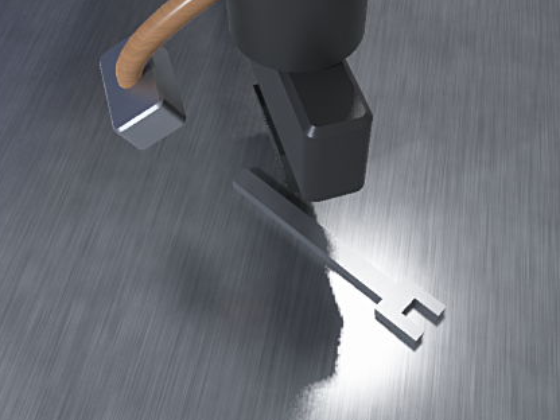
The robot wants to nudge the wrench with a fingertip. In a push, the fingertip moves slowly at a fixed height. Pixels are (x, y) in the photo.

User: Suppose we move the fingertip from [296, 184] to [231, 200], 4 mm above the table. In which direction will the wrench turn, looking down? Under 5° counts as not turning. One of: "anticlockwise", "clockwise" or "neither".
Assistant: anticlockwise
